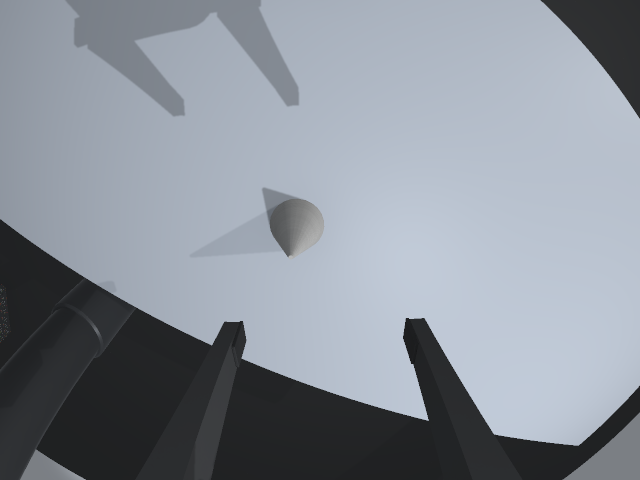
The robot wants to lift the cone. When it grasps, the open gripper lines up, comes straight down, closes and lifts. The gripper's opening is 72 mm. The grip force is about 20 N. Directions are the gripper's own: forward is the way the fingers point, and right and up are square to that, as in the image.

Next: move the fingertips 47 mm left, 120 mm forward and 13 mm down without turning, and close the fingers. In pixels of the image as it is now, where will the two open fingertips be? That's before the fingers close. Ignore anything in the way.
[220, 249] and [309, 247]

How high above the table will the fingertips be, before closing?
46 mm

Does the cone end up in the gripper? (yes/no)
yes

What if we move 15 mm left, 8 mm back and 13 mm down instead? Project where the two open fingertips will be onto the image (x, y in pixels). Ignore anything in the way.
[214, 362] and [371, 363]

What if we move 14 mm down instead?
[249, 353] and [400, 350]

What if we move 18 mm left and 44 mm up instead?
[187, 241] and [368, 238]

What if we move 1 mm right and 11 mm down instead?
[250, 349] and [402, 346]
